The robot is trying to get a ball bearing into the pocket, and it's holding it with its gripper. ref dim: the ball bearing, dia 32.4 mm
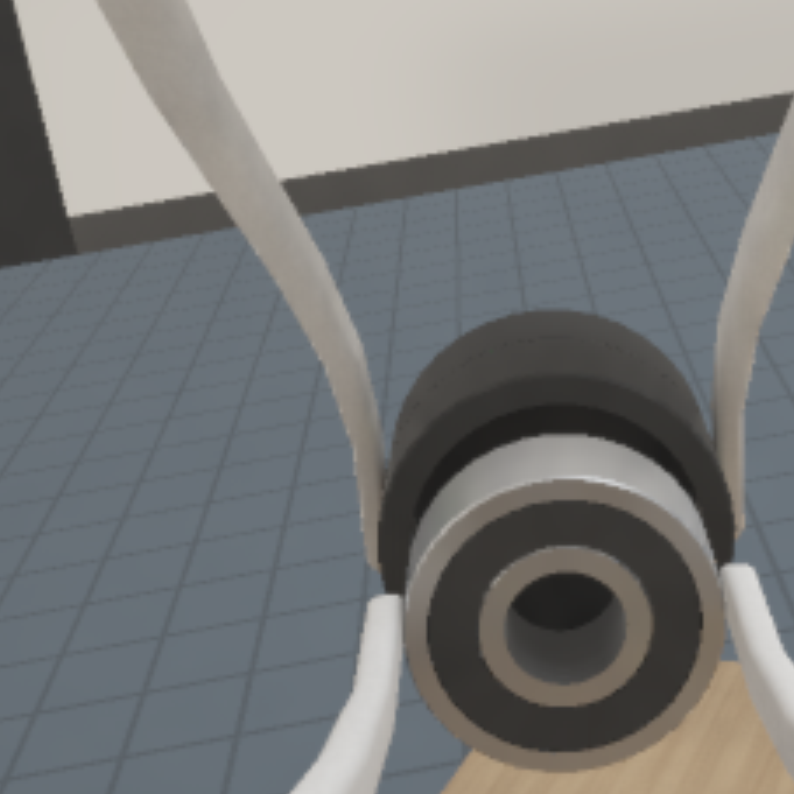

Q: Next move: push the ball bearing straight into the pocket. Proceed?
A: Yes. It's lined up and straight, so guide it straight in.
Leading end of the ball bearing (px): [560, 577]
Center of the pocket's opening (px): [557, 543]
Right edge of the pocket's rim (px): [703, 528]
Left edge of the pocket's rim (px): [410, 558]
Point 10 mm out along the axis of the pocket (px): [561, 585]
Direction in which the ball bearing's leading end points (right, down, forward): [-0.07, -0.21, 0.98]
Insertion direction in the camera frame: [-0.07, -0.21, 0.98]
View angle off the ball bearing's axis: 26.6°
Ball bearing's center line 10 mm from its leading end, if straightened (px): [565, 623]
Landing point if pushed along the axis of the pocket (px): [557, 543]
